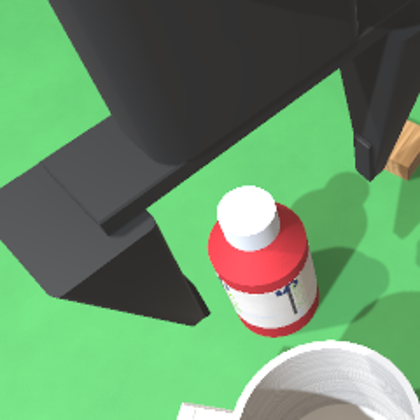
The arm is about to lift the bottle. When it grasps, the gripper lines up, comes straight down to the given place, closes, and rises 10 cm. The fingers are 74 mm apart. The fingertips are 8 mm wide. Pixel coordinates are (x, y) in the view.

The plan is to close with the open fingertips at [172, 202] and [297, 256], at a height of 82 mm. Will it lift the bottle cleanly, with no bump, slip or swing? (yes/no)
yes
